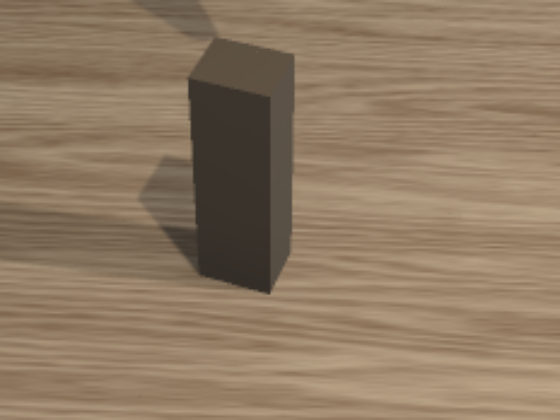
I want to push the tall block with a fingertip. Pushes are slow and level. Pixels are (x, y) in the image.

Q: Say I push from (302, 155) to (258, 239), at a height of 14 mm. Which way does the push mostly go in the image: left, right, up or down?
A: down

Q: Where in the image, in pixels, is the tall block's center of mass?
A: (243, 172)

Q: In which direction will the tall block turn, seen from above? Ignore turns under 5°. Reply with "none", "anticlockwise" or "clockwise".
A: clockwise
